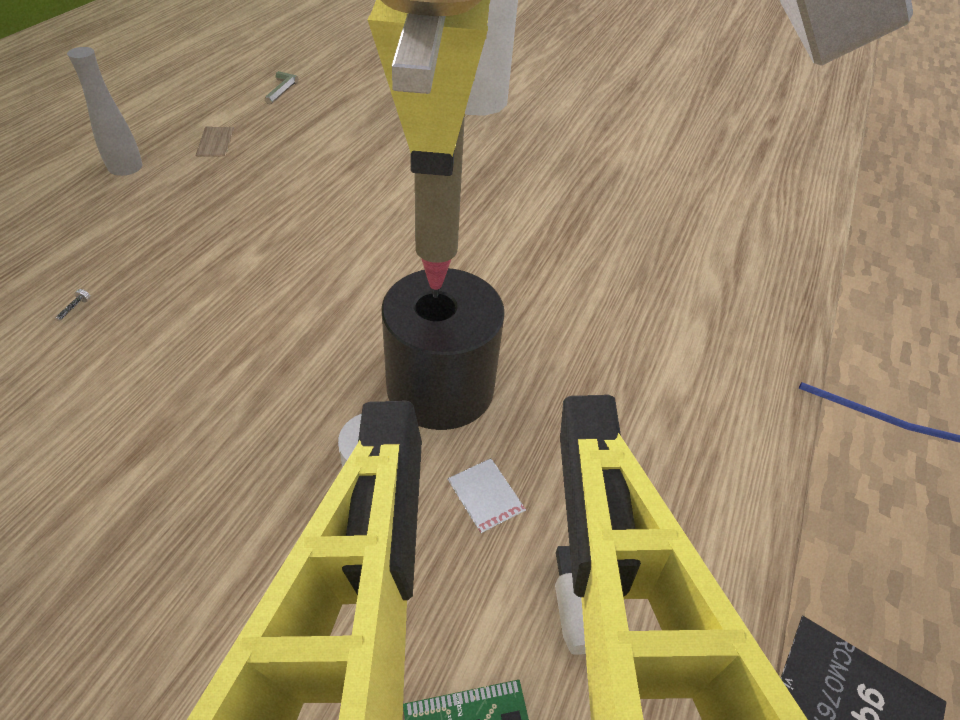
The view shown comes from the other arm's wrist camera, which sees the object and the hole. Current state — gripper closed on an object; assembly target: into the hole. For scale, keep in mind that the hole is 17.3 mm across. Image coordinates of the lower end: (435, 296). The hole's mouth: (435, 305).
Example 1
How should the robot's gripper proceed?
It's lined up and straight, so slide it straight in.
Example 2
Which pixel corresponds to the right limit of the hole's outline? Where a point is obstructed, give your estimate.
(455, 306)
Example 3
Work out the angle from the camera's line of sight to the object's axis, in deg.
46 degrees
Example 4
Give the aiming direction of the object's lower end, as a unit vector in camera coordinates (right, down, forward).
[-0.07, 0.65, 0.76]
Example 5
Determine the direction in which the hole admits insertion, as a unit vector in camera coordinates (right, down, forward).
[-0.07, 0.65, 0.75]
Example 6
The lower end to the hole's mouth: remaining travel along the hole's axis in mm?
5.2 mm
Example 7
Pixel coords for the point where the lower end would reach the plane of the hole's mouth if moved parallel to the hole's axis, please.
(435, 305)
